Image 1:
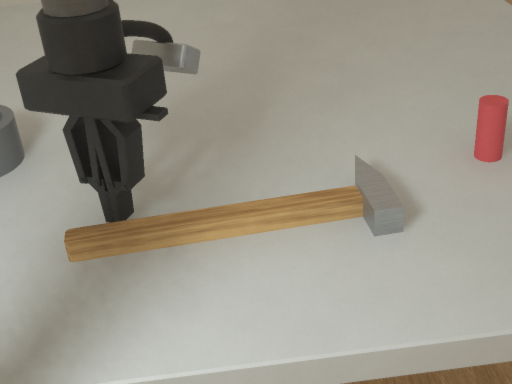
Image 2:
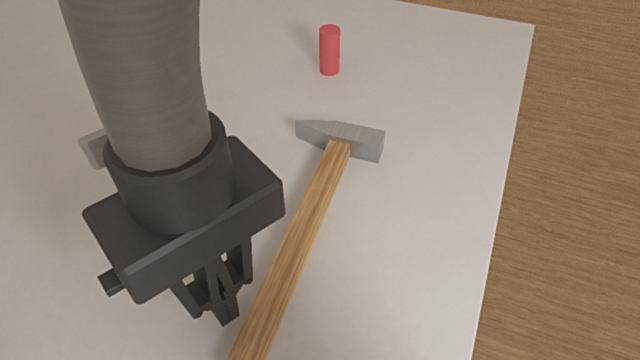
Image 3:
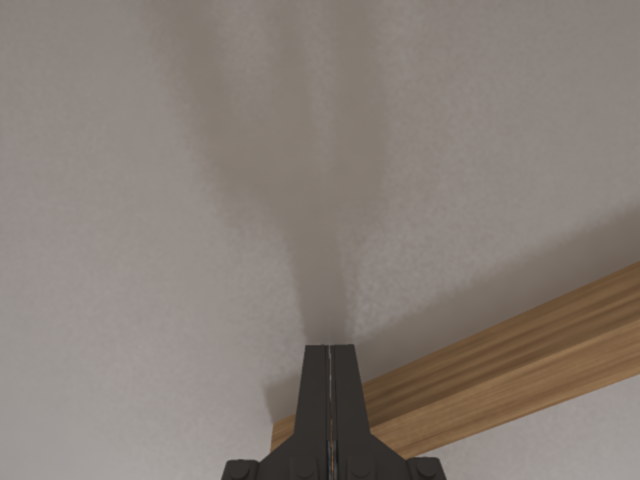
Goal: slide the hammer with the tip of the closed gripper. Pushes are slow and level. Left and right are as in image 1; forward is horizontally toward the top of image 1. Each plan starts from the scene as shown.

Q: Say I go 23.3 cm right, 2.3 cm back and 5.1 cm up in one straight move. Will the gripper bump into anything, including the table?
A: Yes

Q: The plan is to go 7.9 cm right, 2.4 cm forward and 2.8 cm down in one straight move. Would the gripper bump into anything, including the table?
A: Yes

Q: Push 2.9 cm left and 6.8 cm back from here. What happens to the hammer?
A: It slides, and turns counterclockwise by about 10° (seen from above).

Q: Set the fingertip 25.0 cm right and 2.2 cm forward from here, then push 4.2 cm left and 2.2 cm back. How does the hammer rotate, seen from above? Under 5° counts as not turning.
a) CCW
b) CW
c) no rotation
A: c

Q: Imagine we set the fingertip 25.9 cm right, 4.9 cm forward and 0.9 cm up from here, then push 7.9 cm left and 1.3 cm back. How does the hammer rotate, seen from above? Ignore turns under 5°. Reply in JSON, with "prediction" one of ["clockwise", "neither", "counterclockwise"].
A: {"prediction": "counterclockwise"}

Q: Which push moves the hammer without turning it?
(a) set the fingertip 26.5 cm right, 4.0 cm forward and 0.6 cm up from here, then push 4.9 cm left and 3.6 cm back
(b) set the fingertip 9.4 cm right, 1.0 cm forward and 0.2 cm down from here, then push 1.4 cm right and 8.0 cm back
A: (a)
